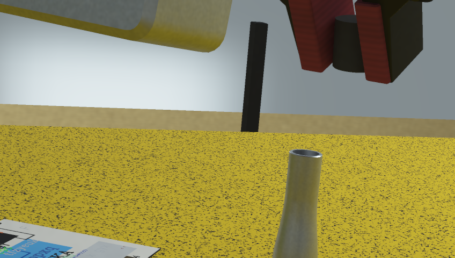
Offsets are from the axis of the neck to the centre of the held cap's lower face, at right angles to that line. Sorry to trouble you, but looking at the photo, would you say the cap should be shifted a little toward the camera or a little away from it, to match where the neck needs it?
away
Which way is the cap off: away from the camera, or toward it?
toward
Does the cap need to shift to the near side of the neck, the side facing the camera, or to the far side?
far
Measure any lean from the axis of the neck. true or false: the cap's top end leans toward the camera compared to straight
true
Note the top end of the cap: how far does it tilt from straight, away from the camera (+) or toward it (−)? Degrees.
-7°
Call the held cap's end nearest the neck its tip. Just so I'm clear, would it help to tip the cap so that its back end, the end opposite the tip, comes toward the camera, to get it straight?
No
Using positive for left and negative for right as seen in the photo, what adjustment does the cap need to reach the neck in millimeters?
+13.8 mm
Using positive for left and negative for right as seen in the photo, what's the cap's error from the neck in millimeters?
-13.8 mm
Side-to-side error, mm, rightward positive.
13.8 mm
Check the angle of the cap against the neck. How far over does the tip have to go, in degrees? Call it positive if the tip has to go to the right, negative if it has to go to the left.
-3°
